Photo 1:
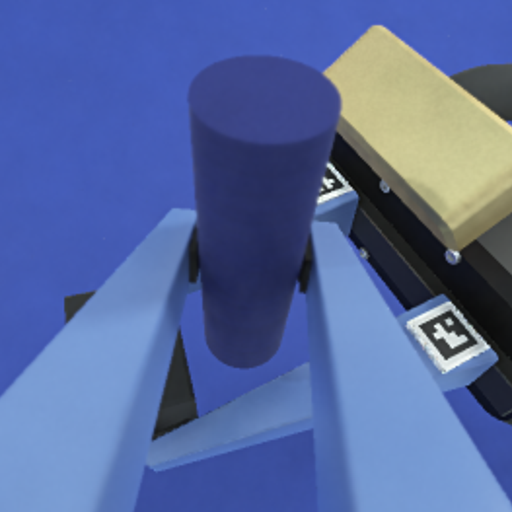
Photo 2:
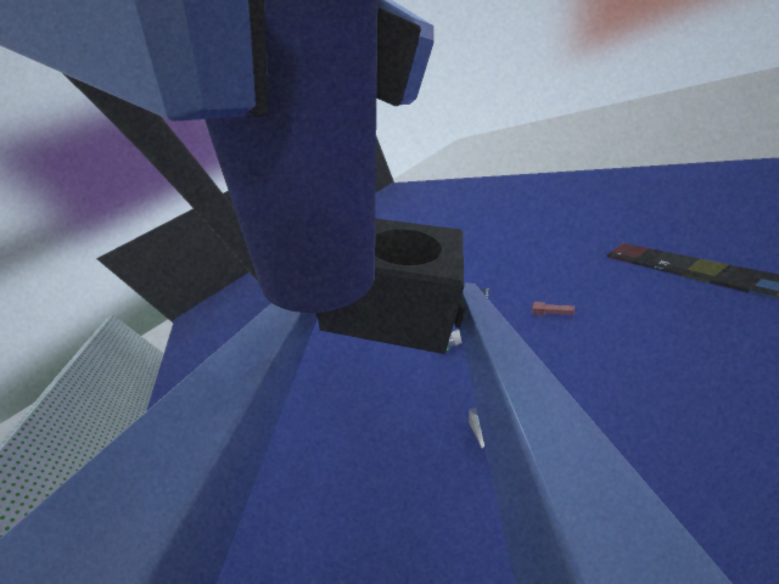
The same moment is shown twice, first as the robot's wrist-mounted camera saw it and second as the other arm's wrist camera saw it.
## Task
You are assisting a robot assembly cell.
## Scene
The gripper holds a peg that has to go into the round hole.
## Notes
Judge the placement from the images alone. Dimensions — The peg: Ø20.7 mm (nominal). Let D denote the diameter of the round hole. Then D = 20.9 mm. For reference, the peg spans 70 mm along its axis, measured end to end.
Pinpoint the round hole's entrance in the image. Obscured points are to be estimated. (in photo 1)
x=127, y=331

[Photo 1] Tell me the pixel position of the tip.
x=243, y=331

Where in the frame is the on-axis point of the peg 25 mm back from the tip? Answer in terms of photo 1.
x=248, y=279

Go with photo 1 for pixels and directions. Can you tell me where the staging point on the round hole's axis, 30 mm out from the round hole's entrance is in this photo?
x=104, y=270

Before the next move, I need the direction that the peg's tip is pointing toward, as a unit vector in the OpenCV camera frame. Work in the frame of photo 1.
[-0.05, 0.60, 0.79]

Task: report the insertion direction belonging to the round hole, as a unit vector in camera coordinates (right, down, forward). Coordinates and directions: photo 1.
[-0.05, 0.60, 0.79]

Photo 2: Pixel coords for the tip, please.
x=319, y=275

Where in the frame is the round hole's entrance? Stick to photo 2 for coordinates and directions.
x=405, y=245

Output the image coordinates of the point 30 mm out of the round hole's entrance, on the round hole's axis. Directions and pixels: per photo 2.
x=416, y=122

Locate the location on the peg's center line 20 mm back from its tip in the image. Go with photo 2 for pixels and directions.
x=302, y=159

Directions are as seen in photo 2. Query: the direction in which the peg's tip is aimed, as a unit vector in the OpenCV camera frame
[-0.04, 0.78, 0.63]

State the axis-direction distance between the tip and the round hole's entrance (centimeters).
0.8

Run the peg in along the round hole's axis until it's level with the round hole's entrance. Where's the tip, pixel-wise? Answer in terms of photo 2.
x=324, y=306

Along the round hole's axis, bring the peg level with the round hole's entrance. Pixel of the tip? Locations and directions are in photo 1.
x=242, y=344

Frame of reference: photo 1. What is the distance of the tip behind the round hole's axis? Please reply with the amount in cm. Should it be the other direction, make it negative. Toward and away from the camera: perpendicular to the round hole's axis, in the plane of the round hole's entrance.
-1.0
